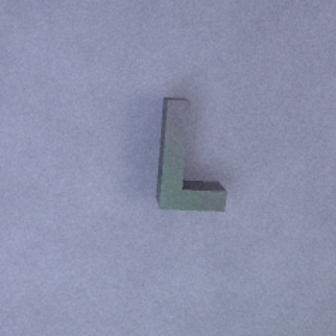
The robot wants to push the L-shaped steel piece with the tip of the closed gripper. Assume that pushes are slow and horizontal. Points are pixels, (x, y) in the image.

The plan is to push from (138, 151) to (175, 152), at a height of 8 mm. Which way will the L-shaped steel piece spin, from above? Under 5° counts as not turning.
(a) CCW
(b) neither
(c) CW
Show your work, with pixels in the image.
In the image, it goes mostly right.
The center of mass is at (180, 166).
The push's line passes above the center of mass.
Pushing right, above the center of mass, turns it clockwise.
Answer: c
